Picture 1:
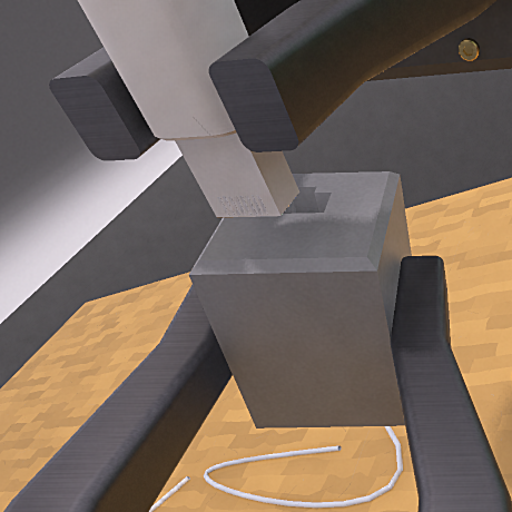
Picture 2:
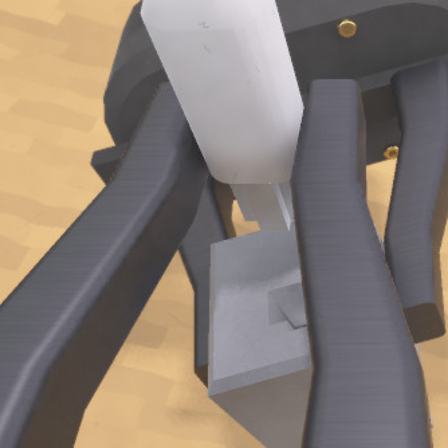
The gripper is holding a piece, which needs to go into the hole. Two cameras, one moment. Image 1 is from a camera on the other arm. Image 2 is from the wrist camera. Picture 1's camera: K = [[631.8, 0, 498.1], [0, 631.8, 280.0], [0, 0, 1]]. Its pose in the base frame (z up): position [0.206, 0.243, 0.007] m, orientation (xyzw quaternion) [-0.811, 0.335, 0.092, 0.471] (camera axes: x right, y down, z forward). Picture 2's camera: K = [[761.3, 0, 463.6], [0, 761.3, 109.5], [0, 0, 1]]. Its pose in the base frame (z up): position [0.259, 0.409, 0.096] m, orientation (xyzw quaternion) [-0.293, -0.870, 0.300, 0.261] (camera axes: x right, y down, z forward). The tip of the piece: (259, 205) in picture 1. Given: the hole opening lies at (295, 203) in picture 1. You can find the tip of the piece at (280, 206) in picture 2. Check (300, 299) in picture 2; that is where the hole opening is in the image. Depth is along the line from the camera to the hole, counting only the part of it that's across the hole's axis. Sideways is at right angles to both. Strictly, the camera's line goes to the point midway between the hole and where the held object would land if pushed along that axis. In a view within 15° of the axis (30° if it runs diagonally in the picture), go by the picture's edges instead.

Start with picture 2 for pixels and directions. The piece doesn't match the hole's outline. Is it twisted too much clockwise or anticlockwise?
clockwise
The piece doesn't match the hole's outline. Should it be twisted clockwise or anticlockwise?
anticlockwise
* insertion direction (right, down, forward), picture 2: [0.17, 0.65, 0.74]
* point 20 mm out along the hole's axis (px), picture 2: (259, 241)
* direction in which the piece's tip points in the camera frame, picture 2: [0.03, 0.68, 0.73]
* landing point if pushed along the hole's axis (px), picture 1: (273, 250)
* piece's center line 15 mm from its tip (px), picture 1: (216, 119)
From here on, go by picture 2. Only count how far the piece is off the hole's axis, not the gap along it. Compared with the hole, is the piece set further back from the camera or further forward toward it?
Further back
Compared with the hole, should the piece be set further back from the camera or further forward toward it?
Further forward
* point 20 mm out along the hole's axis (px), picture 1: (267, 100)
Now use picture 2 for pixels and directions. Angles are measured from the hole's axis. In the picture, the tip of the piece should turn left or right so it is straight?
right
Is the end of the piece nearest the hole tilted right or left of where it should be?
left
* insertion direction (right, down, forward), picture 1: [0.03, 0.77, 0.64]
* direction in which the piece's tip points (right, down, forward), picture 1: [0.17, 0.76, 0.63]
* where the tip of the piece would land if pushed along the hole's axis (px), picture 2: (296, 232)
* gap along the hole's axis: 8.8 mm
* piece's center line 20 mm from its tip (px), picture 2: (255, 135)
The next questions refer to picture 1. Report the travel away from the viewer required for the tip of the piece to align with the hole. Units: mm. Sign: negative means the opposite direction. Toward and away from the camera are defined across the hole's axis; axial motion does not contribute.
13.3
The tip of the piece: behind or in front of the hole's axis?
in front
